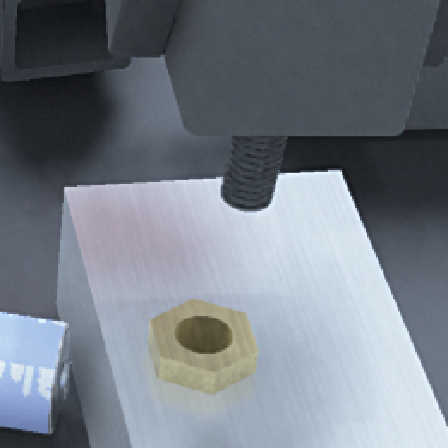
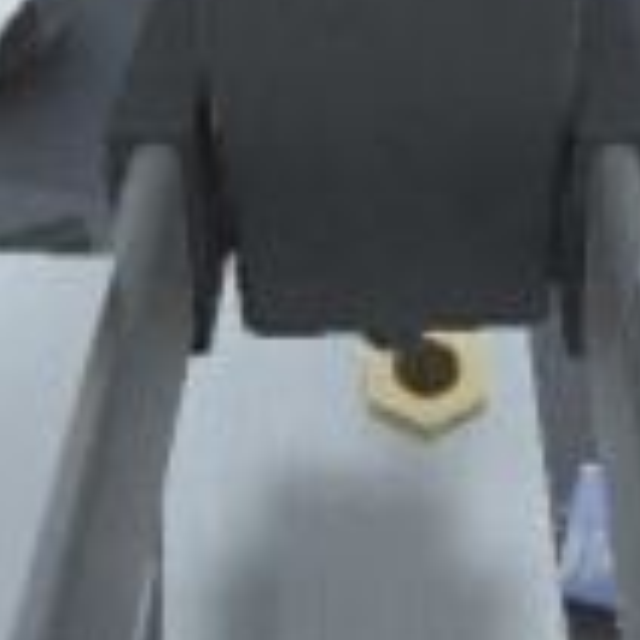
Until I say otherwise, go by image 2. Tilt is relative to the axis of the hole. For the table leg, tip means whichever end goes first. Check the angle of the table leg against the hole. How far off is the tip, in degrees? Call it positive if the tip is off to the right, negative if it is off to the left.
+3°

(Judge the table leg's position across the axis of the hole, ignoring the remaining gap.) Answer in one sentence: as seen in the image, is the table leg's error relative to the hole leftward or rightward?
Its error is leftward.

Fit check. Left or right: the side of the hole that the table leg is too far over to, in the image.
Left

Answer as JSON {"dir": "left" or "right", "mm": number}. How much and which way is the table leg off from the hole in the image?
{"dir": "left", "mm": 4.4}

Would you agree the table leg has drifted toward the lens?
Yes

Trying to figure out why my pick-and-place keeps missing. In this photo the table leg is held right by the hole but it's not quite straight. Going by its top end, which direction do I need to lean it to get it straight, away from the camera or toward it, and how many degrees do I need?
Toward the camera, 2°

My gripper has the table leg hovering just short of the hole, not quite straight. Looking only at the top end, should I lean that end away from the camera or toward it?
Toward the camera.
